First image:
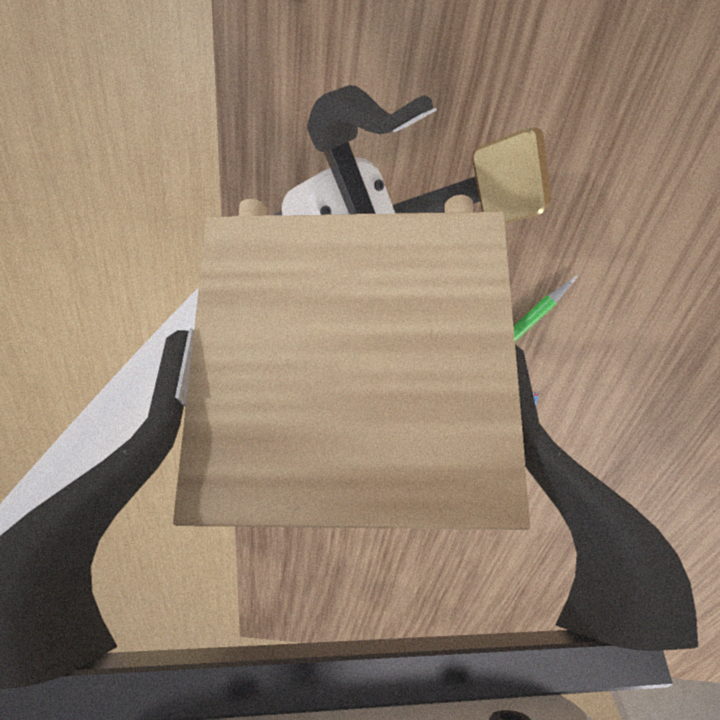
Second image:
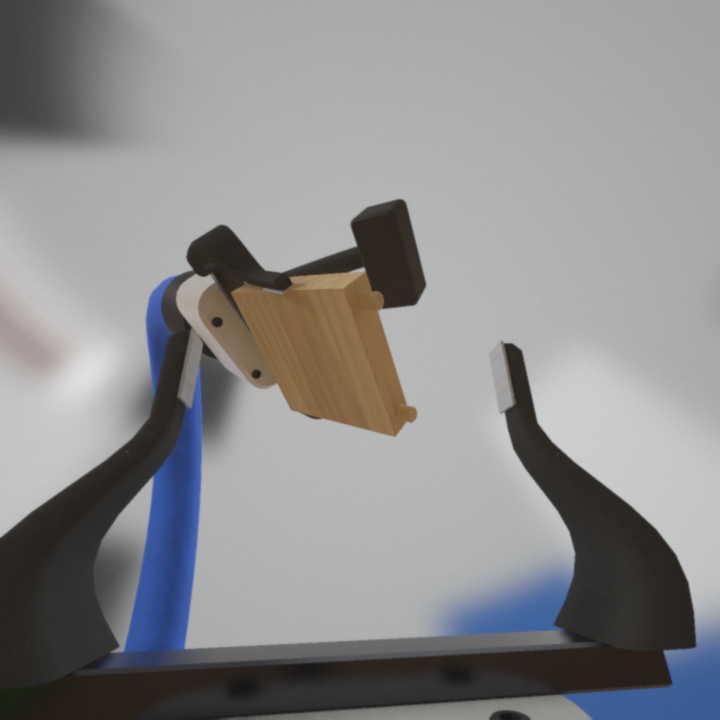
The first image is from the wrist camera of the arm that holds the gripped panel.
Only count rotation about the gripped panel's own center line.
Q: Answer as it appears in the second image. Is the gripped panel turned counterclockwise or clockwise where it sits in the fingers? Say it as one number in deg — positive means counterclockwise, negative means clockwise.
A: -9
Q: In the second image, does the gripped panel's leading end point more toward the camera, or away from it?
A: Toward
